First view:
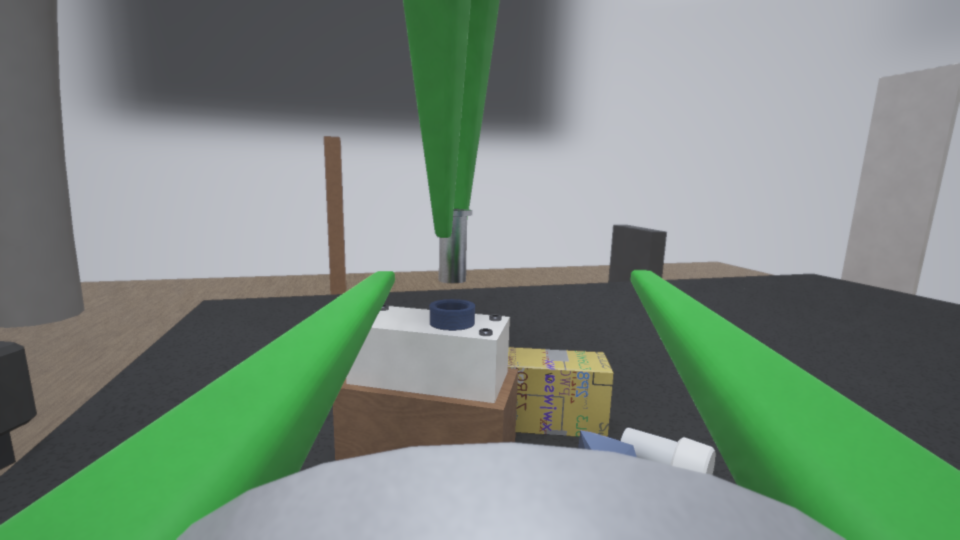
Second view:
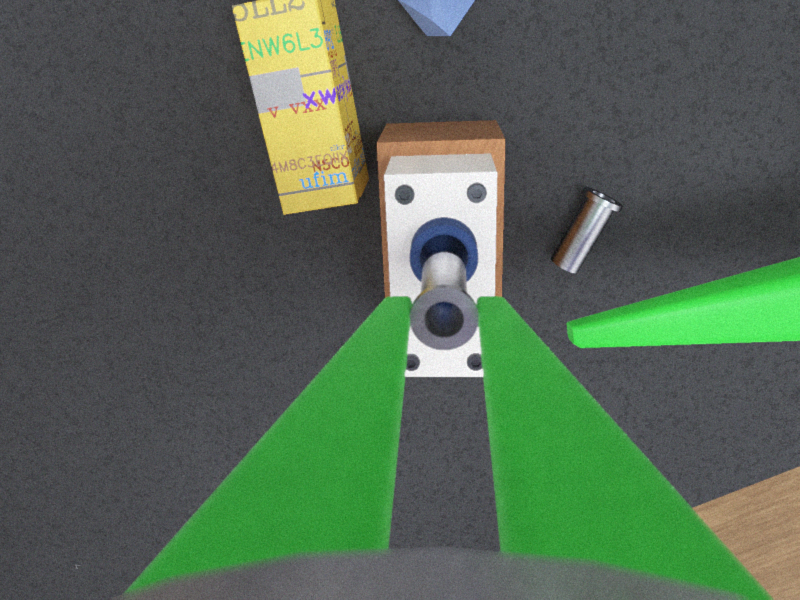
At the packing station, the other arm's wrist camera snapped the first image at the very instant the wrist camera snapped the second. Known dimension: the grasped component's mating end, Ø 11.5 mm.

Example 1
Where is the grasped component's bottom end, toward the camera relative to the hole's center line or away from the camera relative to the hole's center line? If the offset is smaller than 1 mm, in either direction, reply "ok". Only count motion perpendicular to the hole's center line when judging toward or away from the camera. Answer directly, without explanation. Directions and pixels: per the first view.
ok
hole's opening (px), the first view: (452, 305)
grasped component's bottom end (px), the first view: (452, 280)
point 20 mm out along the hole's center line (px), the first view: (453, 258)
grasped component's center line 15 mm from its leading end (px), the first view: (452, 244)
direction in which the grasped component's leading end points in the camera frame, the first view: [-0.03, 0.98, 0.20]
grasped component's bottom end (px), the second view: (444, 273)
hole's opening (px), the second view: (443, 258)
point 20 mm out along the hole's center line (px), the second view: (443, 285)
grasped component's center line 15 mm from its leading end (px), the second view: (444, 294)
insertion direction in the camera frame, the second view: [0.06, -0.40, 0.92]
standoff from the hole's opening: 11 mm
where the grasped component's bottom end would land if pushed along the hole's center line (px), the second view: (444, 259)
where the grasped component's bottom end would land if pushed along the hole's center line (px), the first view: (452, 305)
